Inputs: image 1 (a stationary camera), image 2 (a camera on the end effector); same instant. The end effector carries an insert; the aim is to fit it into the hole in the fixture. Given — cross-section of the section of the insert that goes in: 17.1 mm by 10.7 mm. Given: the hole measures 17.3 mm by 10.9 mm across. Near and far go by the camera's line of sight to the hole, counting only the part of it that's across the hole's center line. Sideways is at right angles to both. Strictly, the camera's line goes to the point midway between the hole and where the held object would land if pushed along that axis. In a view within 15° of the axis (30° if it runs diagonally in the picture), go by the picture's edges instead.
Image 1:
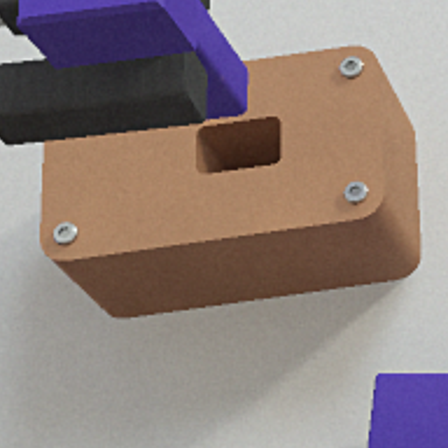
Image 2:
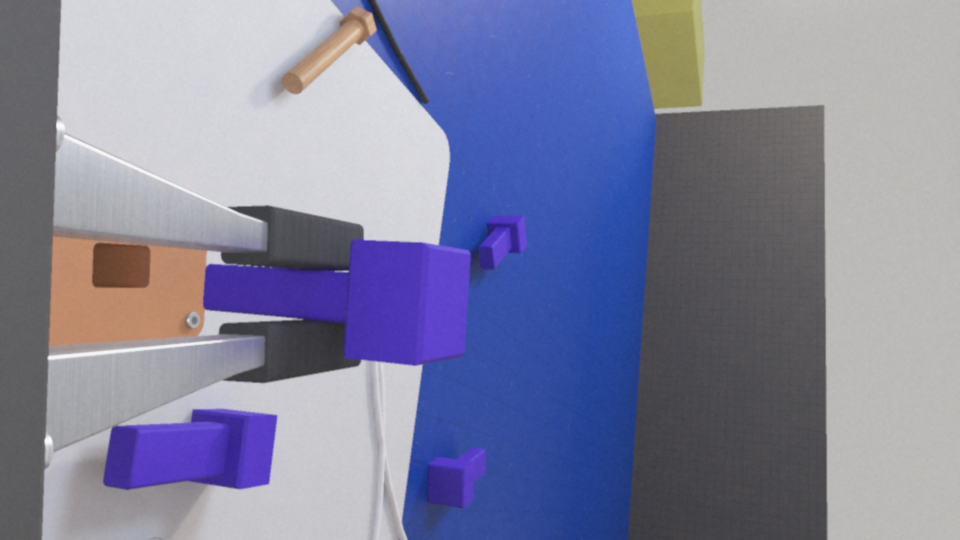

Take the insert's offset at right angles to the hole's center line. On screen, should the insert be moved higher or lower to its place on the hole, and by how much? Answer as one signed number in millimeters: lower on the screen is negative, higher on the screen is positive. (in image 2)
+4.3 mm
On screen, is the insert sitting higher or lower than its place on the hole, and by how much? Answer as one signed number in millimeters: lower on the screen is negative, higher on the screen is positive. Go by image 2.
-4.3 mm
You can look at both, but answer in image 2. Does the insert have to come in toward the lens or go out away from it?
in
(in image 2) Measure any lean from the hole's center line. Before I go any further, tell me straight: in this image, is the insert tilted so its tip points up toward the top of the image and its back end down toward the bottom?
Yes
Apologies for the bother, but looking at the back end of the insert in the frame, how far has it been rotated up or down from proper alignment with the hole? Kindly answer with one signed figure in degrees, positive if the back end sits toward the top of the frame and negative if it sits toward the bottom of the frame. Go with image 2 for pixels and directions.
-2°
